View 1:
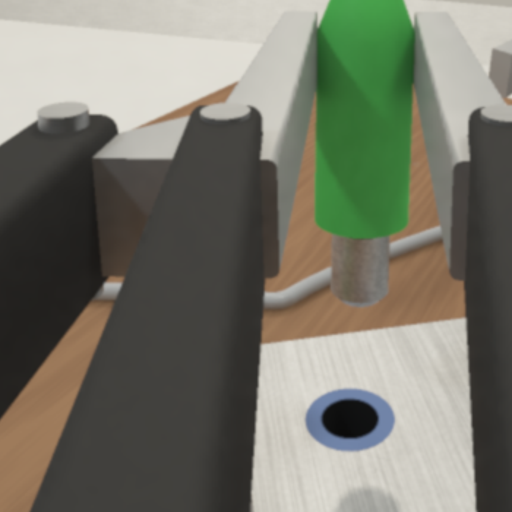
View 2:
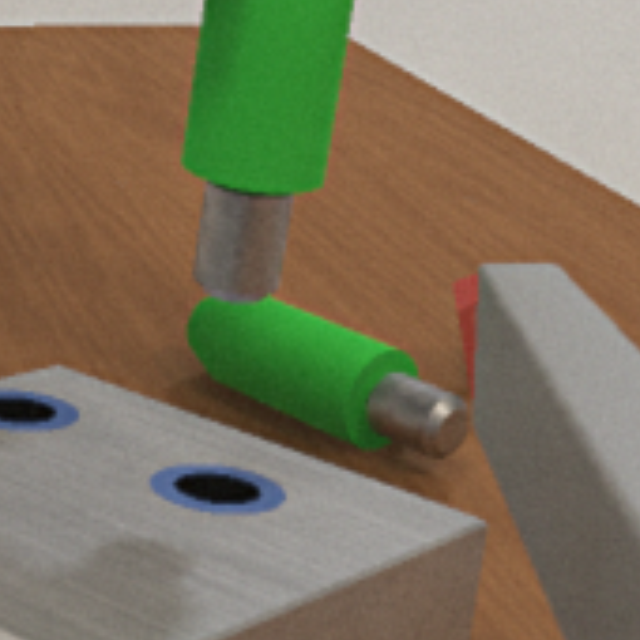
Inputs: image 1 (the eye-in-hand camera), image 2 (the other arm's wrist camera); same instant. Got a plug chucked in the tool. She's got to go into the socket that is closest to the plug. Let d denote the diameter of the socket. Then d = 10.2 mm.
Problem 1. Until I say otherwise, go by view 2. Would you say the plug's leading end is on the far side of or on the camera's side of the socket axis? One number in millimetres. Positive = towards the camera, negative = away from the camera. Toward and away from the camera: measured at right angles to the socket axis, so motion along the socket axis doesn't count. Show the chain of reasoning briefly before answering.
View 2: tip at [233, 292], socket at [217, 488]
View 1: tip at [359, 296], socket at [350, 418]
Let g be the gap along the axis, d the offset away from view 2's camera, and s the offset to the right in view 2
s ≈ -0.8 mm
In view 2 it looks 21.8 mm out along the axis: 0.94 g + 0.35 d = 21.8
In view 1 it looks 18.7 mm out along the axis: 0.77 g - 0.48 d + 0.42 s = 18.7
Solving: g = 23.8 mm, d = -1.5 mm
So: 1.5

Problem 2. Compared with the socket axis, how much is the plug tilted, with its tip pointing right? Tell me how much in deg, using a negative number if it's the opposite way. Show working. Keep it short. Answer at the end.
Tip at [233, 292]
30 mm back along its center line: [275, 26]
If it were straight, that would be at [265, 22]
The difference has a component of 9.6 px right
At about 9.42 px/mm, that's 9.6 / 9.42 = 1.0 mm
Its tail end leans asin(1.0 / 30) = 2° that way, so its tip points left
So: -2

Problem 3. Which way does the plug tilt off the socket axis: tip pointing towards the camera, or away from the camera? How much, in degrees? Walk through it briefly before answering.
If it were straight, the plug would be seen about 76° from end-on
It's seen about 71° from end-on
Its tail end leans 76 - 71 = 5° towards the camera, so its tip points away from the camera
So: away, 5°
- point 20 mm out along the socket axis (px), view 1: [350, 318]
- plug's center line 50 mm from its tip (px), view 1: [366, 4]
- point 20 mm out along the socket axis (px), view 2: [237, 322]
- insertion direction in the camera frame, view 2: [-0.11, 0.96, 0.28]
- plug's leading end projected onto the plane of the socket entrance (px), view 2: [210, 492]
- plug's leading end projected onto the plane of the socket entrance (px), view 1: [358, 416]

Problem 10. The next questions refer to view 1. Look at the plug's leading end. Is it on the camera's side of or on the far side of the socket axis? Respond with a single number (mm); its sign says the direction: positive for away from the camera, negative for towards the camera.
0.6

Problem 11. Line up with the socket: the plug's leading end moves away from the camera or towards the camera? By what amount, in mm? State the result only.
towards, 0.6 mm
